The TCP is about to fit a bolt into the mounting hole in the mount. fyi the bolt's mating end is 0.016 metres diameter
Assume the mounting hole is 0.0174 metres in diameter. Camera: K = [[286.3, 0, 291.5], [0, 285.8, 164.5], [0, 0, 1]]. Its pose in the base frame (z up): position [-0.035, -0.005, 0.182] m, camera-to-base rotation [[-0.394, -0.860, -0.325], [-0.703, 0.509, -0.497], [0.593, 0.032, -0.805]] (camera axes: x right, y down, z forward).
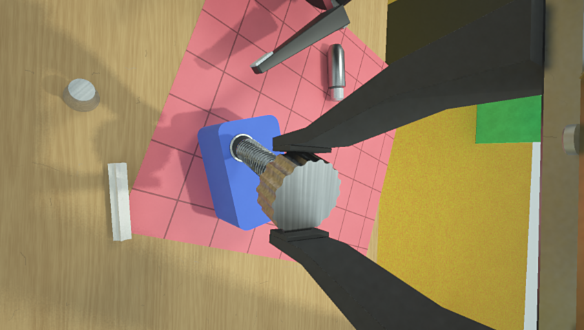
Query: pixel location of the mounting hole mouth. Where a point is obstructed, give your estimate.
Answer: [243, 147]

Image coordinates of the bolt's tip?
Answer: [247, 149]

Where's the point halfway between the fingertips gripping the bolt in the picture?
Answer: [291, 189]

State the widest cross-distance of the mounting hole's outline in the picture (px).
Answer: 25 px

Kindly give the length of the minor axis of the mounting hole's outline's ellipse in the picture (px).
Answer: 23 px

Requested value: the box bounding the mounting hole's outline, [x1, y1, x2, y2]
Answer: [232, 135, 254, 160]

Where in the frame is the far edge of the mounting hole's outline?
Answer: [254, 147]

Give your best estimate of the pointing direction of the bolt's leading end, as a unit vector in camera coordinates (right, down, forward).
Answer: [-0.52, -0.36, 0.77]

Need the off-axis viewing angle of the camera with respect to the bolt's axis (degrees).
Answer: 30.7°

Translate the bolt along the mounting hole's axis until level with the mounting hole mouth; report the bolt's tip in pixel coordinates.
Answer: [238, 149]

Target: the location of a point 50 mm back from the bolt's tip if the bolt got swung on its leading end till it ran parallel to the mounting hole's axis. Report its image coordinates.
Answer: [293, 148]

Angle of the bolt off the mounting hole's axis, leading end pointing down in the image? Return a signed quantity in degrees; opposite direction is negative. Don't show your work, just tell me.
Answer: -19.4

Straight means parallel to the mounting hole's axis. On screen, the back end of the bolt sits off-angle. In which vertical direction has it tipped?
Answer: Down

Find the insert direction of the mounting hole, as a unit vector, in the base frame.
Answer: [0.00, 0.00, -1.00]

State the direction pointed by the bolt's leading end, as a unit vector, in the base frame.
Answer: [0.27, -0.20, -0.94]

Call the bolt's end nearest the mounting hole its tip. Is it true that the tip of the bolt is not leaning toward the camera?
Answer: Yes

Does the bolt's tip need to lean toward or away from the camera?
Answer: It needs to lean toward the camera.

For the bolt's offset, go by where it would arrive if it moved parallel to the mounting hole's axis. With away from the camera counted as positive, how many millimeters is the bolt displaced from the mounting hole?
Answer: -3.6 mm

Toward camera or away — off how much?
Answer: 3.6 mm toward the camera.

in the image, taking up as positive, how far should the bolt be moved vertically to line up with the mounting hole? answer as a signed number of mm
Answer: +1.2 mm

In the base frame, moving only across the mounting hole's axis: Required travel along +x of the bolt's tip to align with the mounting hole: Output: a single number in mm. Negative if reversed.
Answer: -0.6

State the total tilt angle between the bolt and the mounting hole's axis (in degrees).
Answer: 19.7°

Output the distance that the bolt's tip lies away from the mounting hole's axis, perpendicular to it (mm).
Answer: 3.8 mm
